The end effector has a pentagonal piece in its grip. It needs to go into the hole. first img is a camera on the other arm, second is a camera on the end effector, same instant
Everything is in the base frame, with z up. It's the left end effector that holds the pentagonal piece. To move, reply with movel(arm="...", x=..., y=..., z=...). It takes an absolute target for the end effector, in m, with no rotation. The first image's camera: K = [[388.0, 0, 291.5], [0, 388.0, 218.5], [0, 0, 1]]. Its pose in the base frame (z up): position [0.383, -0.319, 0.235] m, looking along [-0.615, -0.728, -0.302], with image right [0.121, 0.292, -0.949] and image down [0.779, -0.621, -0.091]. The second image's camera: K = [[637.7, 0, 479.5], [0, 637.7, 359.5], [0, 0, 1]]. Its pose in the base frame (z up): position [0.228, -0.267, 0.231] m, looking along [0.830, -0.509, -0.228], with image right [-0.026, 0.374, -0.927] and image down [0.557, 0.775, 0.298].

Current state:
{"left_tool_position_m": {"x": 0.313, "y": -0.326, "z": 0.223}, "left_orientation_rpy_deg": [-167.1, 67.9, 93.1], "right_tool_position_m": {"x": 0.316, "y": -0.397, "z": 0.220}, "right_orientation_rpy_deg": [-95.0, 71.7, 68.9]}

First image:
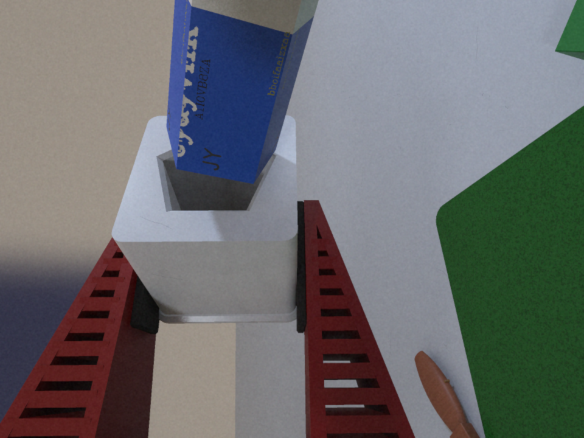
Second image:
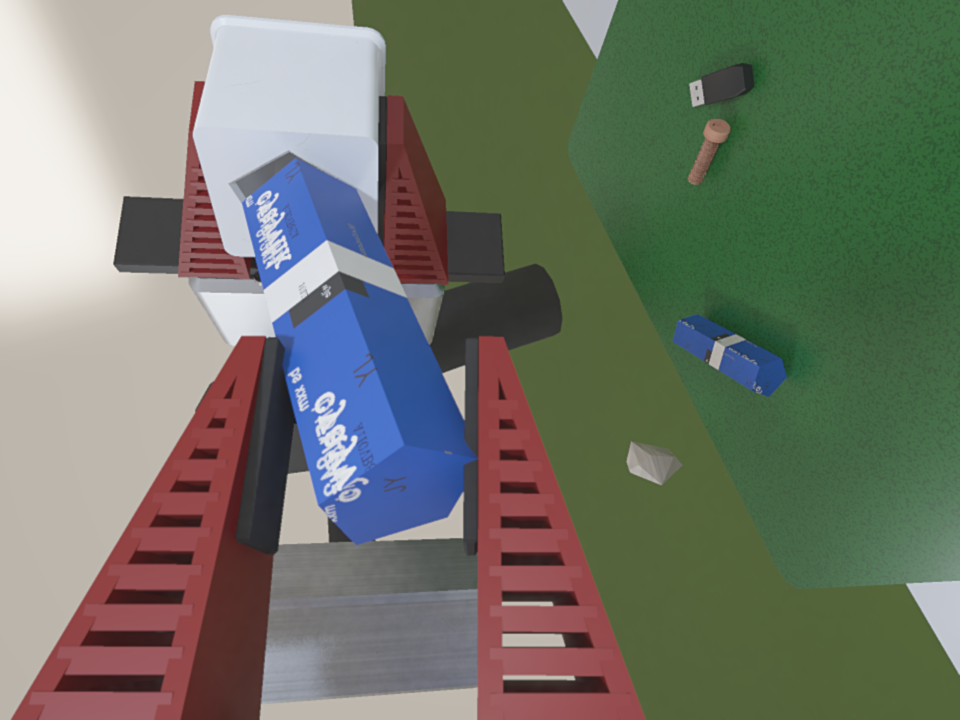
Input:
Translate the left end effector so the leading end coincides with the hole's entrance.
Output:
movel(arm="left", x=0.314, y=-0.331, z=0.224)

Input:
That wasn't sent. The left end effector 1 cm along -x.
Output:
movel(arm="left", x=0.303, y=-0.326, z=0.223)
